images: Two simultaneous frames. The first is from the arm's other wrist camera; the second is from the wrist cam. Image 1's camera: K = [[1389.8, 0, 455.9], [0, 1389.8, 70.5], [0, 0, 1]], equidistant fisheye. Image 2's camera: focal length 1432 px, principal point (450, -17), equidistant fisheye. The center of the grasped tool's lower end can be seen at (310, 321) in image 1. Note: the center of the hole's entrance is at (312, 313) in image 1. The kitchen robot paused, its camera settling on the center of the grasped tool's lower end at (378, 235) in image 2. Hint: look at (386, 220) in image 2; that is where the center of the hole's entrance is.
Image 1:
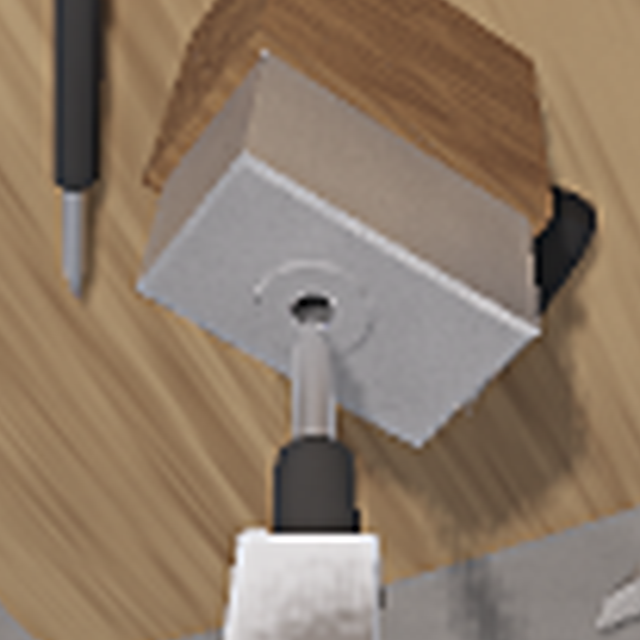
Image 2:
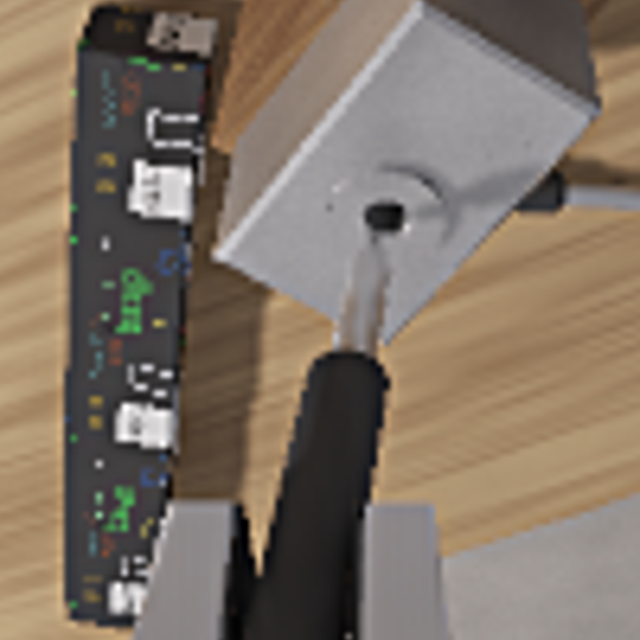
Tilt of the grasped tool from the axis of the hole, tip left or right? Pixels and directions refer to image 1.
Left
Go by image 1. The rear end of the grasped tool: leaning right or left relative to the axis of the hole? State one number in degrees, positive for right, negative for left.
+5
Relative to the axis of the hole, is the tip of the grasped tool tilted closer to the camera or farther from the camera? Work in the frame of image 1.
Farther
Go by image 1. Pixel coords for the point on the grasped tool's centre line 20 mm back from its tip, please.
(313, 412)
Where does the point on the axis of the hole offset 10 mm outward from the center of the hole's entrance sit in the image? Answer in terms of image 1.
(306, 360)
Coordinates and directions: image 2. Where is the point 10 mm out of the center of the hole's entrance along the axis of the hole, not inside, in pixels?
(384, 269)
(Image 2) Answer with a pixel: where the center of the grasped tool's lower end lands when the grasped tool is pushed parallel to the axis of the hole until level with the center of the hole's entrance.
(378, 220)
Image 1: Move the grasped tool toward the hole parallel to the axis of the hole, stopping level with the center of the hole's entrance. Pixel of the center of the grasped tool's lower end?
(311, 307)
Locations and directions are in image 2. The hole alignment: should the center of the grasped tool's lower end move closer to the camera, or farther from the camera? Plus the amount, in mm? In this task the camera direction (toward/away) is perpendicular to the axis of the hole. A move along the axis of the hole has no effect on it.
0.1 mm closer
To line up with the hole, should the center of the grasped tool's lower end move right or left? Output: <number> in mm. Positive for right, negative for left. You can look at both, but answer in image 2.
+1.0
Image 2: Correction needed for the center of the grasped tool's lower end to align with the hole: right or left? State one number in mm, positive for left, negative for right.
-1.0
